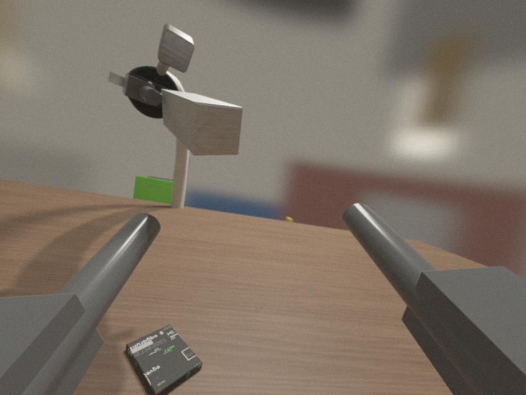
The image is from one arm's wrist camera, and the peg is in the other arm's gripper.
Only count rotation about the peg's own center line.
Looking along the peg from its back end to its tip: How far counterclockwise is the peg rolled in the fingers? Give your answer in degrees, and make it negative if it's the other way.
-17
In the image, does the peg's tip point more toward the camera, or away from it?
toward
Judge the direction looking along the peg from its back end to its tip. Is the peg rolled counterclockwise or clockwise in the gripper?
clockwise
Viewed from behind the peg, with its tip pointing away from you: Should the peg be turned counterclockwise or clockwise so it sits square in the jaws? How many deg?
counterclockwise, 17°
